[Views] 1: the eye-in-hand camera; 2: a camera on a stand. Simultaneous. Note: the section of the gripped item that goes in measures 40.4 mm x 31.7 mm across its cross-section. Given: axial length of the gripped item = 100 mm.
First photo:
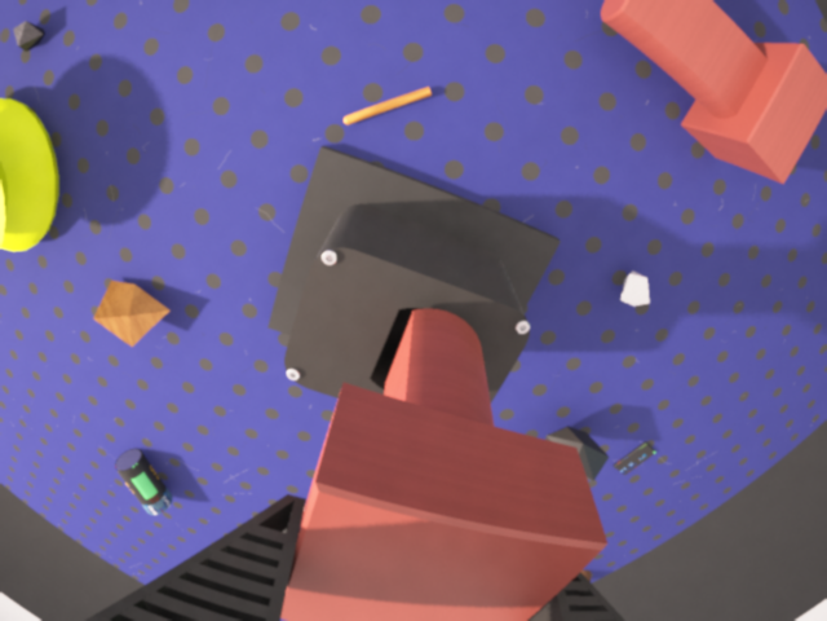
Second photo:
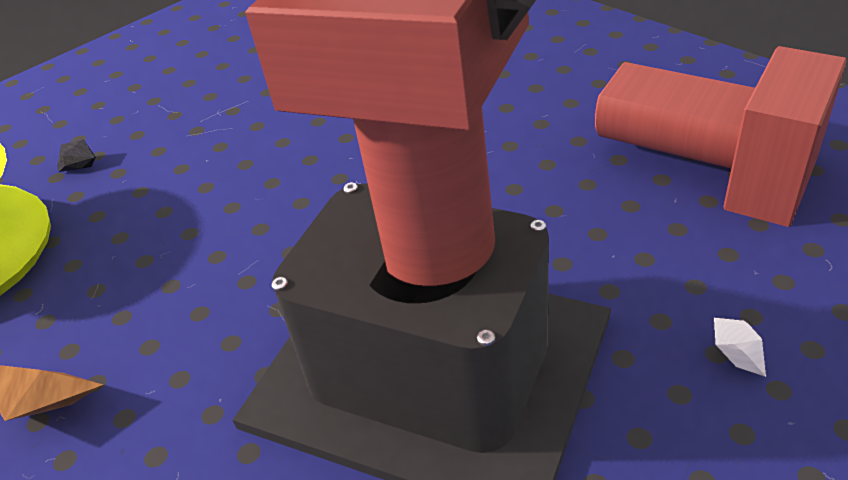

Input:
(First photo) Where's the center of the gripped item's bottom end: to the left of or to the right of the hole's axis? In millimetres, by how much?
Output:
5.9 mm right
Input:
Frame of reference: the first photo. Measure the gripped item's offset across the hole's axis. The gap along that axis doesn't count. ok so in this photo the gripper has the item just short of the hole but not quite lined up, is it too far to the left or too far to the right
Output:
too far to the right
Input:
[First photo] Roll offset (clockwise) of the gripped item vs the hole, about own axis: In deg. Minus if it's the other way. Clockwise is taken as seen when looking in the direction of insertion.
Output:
-2.5
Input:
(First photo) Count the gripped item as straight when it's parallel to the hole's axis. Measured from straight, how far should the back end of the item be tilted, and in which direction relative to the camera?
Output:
1.8°, away from the camera
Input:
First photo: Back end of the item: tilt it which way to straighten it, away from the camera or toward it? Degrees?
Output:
Away from the camera, 1.8°
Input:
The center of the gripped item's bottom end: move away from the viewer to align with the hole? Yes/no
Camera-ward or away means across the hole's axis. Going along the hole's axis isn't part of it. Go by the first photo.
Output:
yes
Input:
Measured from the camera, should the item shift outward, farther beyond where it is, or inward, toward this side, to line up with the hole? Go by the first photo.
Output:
Outward
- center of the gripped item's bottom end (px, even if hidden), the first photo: (428, 355)
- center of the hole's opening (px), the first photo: (412, 355)
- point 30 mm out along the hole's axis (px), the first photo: (411, 404)
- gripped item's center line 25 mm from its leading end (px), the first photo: (427, 394)
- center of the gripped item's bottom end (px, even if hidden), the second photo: (436, 246)
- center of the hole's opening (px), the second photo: (420, 259)
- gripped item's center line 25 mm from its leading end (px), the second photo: (427, 189)
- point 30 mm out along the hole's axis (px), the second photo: (411, 193)
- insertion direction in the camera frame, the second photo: [0.10, 0.72, 0.69]
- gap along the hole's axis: 3.5 mm
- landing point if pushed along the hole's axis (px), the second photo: (437, 254)
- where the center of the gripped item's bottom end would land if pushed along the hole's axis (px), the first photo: (428, 350)
